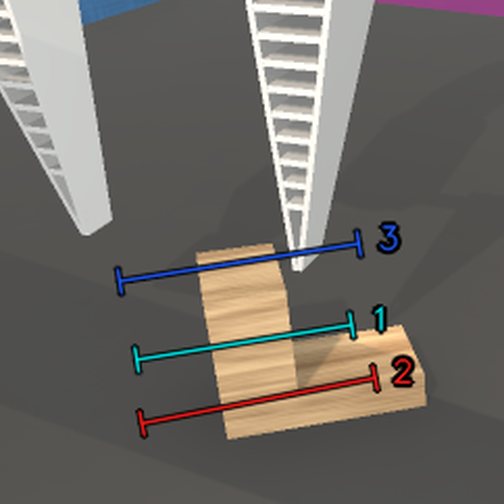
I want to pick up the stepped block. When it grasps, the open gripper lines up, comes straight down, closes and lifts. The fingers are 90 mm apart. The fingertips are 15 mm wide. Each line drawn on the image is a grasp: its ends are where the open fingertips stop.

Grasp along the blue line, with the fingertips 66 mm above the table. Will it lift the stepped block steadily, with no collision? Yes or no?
No
